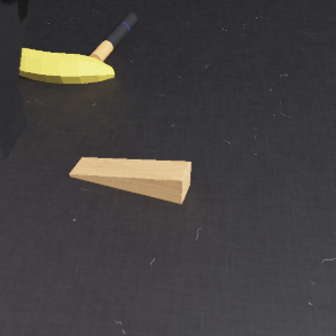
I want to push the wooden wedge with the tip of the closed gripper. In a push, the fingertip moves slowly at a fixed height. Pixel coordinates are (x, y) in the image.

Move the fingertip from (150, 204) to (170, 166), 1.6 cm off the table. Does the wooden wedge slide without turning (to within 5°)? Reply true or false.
false

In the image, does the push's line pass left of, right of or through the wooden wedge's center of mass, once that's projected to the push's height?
Right of it

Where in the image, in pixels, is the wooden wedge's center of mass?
(143, 176)

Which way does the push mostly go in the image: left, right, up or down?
up
